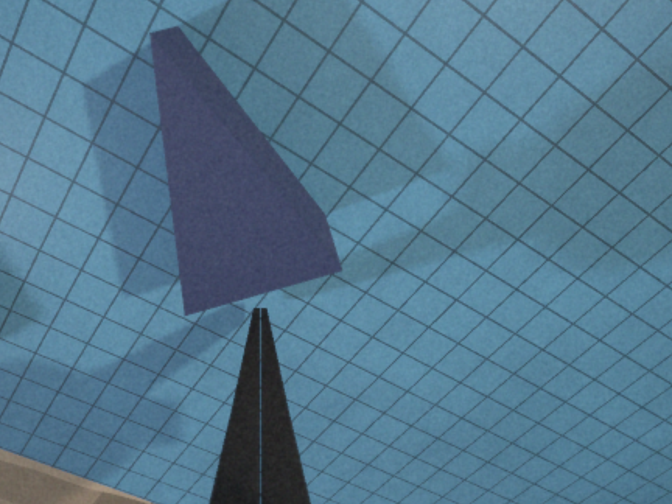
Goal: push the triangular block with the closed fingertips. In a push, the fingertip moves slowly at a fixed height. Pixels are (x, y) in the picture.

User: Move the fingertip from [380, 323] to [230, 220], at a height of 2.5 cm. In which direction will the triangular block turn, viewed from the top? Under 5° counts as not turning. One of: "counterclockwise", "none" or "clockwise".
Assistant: none
